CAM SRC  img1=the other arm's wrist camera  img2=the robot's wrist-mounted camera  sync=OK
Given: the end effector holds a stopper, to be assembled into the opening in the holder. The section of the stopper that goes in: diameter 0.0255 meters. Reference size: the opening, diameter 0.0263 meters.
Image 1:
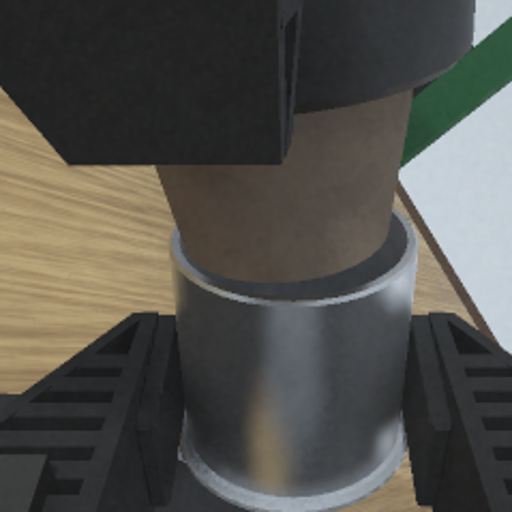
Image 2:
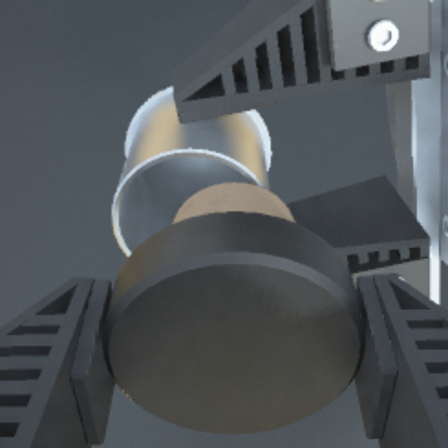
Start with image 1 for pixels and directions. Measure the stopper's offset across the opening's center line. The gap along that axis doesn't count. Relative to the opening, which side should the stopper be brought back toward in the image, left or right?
Right
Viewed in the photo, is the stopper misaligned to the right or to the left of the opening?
Left
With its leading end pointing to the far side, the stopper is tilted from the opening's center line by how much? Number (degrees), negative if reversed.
-1
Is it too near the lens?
Yes
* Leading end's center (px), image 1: (286, 228)
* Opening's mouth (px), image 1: (293, 232)
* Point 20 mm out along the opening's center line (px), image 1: (293, 59)
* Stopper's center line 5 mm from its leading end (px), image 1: (282, 184)
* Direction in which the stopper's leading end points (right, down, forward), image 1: [0.07, 0.85, 0.51]
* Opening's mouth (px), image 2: (192, 223)
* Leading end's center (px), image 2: (234, 234)
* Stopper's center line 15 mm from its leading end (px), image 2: (234, 293)
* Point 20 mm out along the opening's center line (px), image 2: (187, 292)
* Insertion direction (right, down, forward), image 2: [-0.04, -0.53, 0.84]
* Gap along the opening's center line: 5 mm
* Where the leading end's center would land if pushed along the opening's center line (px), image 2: (233, 220)
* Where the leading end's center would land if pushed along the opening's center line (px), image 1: (286, 265)
